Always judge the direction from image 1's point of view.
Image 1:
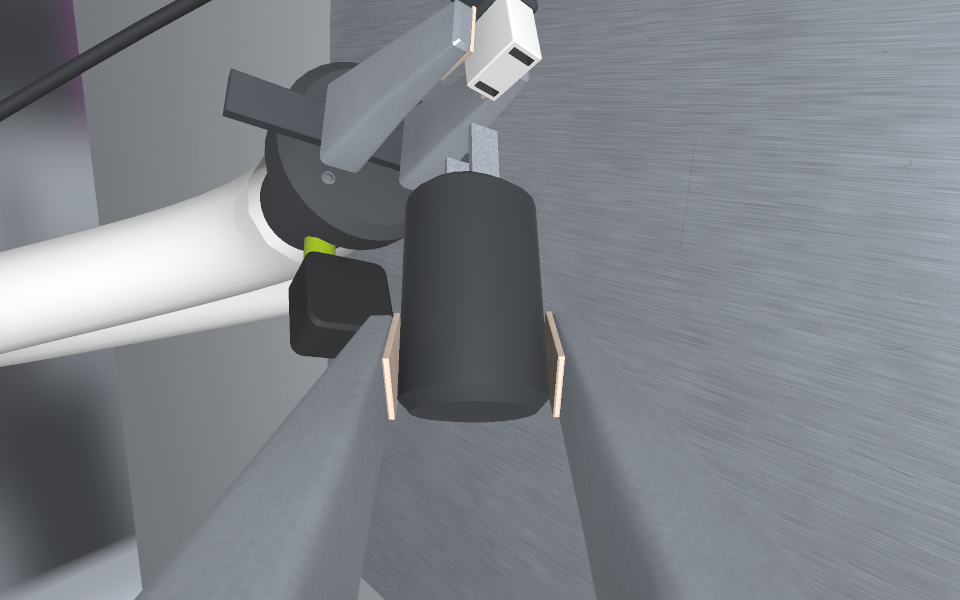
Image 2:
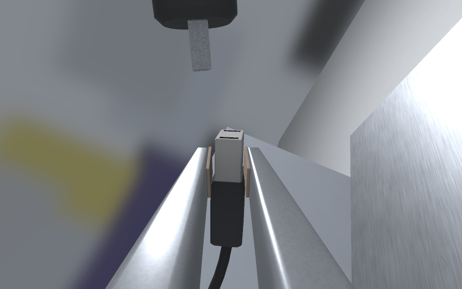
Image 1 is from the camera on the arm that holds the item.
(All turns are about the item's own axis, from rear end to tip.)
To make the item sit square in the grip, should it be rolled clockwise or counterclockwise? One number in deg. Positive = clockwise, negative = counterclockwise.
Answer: -27
